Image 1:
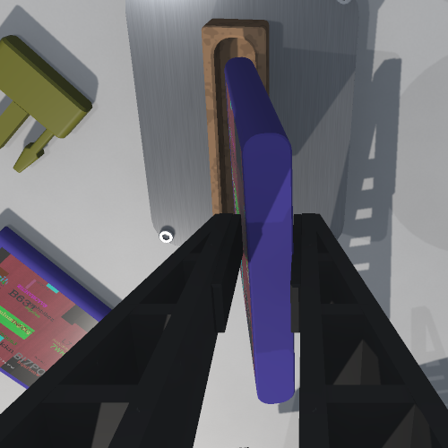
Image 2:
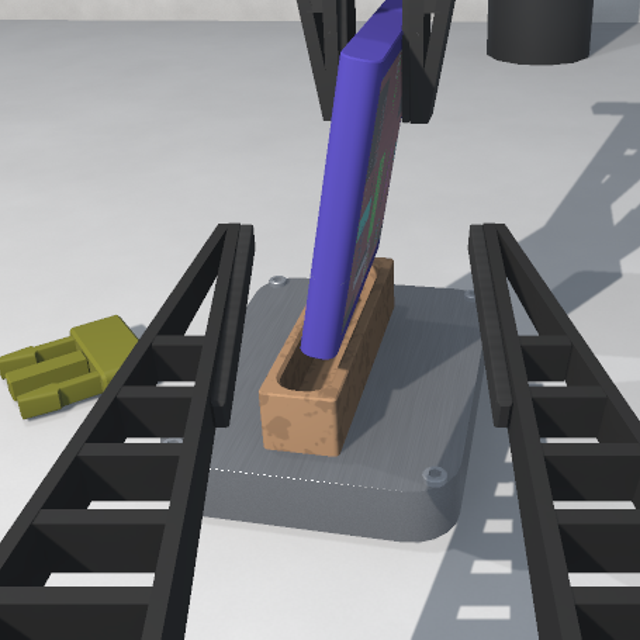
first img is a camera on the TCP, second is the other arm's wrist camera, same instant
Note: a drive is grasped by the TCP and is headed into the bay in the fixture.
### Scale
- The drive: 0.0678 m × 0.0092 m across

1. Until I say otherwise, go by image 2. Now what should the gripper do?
Swing the drive's rear end 10 degrees left and 2 degrees farther from the camera, pivoting on its leading end. Shift the drive 3 mm left and 3 mm farther from the camera. Then slide it straight in.
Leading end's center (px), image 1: (245, 164)
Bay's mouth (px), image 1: (237, 149)
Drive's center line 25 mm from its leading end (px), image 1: (252, 196)
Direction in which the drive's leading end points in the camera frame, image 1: [-0.17, -0.49, 0.86]
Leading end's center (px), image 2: (343, 292)
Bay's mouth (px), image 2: (334, 316)
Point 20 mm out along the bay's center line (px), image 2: (331, 251)
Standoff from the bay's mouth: 9 mm
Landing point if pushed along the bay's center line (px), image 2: (345, 320)
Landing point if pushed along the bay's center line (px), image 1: (247, 155)
